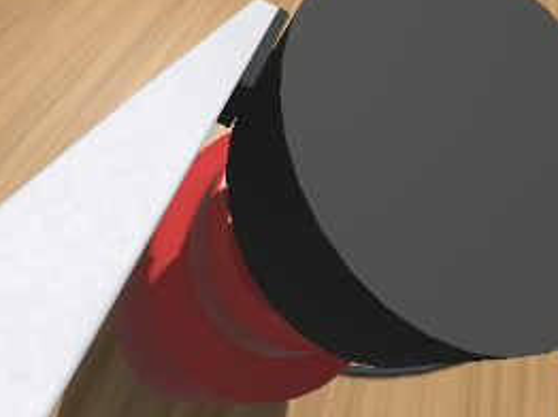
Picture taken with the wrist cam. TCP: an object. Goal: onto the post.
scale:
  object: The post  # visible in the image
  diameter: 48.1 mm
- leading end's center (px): (390, 165)
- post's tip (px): (318, 217)
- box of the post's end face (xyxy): [212, 119, 407, 344]
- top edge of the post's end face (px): (329, 120)
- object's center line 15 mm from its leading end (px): (436, 133)
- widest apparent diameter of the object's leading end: 346 px
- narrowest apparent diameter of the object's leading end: 286 px
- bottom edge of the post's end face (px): (305, 344)
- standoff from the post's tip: 38.9 mm
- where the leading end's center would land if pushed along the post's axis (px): (309, 221)
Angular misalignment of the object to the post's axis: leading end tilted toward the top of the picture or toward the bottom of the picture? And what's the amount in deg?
1° up
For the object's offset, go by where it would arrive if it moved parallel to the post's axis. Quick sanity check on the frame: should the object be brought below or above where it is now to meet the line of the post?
Above
